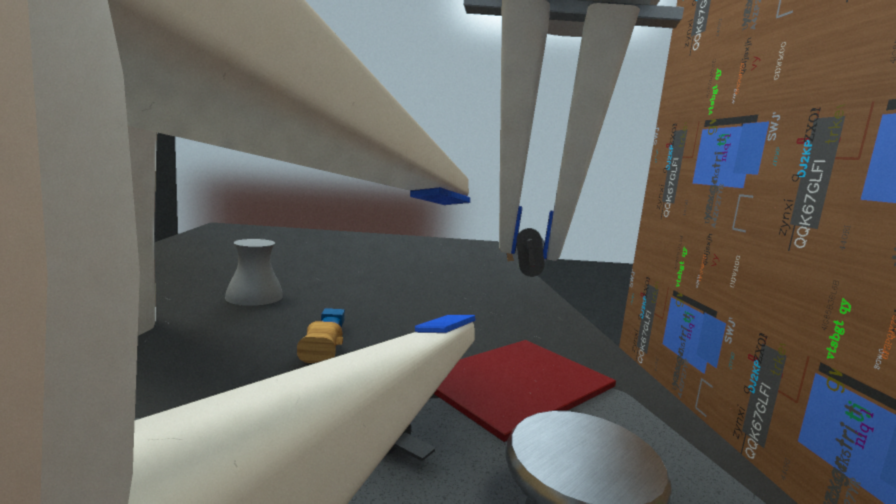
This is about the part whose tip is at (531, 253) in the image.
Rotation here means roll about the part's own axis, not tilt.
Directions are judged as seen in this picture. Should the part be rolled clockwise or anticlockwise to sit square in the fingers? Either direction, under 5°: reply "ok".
clockwise
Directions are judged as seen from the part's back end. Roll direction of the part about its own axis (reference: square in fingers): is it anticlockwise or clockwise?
clockwise
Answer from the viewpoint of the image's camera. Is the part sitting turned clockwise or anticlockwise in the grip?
anticlockwise
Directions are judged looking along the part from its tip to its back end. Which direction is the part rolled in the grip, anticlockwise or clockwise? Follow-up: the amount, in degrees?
16° anticlockwise
